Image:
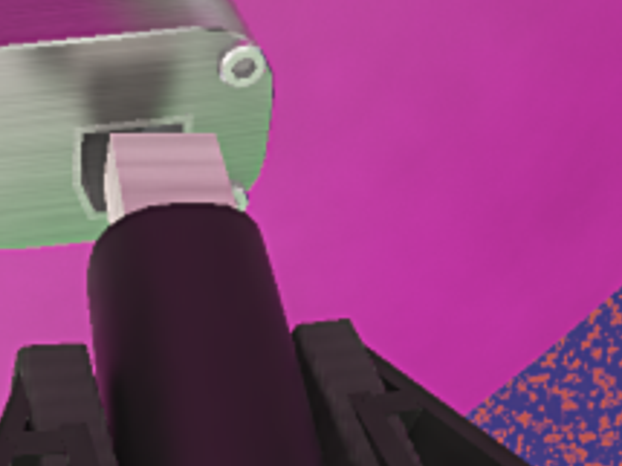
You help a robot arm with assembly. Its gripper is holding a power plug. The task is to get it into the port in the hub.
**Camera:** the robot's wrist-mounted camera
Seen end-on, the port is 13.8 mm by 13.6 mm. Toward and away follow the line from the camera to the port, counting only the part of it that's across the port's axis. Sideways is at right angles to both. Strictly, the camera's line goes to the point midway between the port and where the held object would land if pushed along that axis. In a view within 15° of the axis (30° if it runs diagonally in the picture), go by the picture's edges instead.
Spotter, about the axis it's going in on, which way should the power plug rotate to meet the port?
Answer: Counterclockwise

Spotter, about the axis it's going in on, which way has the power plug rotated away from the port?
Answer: Clockwise

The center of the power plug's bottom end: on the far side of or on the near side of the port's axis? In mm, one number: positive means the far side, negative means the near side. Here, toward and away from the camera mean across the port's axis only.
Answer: -5.1

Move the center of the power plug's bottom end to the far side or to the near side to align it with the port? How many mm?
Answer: 5.1 mm to the far side

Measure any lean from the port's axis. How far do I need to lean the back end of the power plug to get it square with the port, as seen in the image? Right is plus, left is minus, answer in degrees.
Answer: 4°
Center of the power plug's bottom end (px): [155, 173]
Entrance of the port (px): [131, 169]
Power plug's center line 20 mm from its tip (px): [180, 292]
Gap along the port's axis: 8.0 mm
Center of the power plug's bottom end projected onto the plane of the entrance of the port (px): [142, 134]
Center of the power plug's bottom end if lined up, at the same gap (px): [143, 209]
